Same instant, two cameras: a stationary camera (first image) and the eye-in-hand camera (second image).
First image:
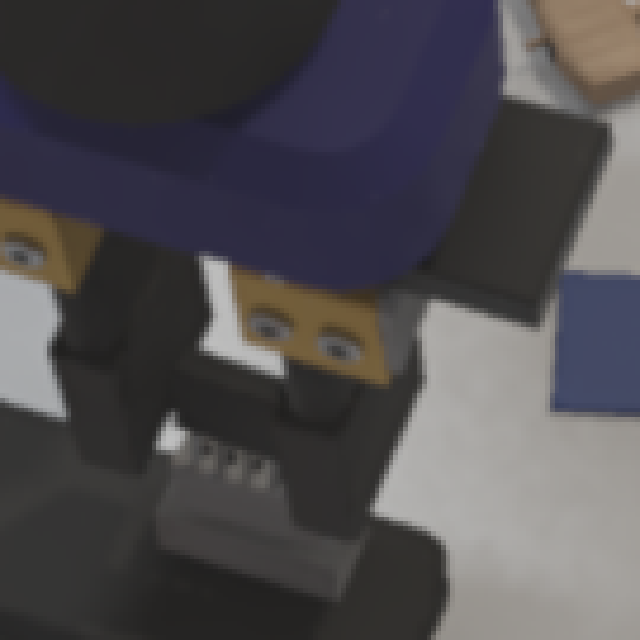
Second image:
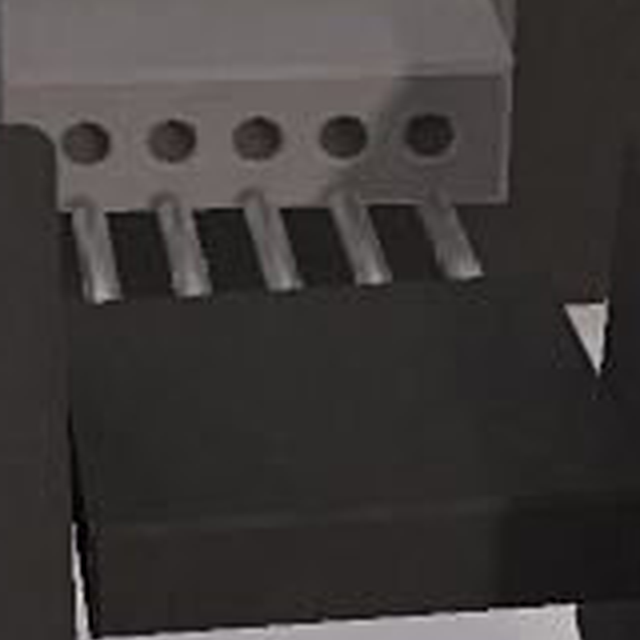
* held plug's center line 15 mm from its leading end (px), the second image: [333, 441]
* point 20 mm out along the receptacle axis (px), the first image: [246, 373]

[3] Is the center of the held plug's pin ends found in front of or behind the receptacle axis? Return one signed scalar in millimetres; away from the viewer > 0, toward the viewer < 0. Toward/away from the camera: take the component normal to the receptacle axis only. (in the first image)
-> -2.2

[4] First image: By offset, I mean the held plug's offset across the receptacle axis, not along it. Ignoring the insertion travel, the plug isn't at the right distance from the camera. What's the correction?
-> Move it farther from the camera.

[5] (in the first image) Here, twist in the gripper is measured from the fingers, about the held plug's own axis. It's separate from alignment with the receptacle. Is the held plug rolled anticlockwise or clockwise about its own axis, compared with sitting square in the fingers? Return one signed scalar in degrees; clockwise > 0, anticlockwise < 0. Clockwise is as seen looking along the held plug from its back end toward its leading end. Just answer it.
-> 0.0
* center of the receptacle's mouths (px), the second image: [258, 142]
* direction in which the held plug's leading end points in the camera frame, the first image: [-0.04, 0.62, 0.78]
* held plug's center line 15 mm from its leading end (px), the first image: [249, 410]

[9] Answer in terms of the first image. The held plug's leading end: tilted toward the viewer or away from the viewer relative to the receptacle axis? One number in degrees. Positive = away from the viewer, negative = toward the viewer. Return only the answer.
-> 1.6

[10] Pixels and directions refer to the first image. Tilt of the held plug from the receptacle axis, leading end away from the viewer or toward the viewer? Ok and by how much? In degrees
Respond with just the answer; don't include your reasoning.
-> 1.6 degrees away

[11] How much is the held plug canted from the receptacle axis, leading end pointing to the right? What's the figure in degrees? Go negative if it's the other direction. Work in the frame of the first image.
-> -3.6

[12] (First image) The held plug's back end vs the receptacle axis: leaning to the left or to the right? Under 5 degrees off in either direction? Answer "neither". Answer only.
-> neither
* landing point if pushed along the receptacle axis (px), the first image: [248, 480]
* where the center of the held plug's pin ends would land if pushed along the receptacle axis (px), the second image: [257, 195]

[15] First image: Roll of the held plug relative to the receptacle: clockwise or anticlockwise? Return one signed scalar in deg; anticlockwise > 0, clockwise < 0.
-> 0.0
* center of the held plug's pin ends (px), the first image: [248, 476]
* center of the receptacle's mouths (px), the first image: [255, 464]
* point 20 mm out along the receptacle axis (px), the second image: [318, 459]
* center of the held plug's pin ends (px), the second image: [260, 208]
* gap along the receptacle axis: 0.9 mm
